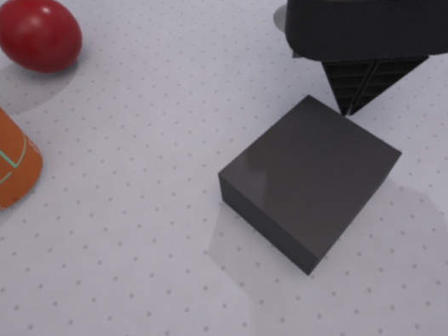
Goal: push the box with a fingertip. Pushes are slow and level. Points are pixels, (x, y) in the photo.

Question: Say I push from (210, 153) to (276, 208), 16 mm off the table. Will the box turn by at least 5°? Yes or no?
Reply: Yes
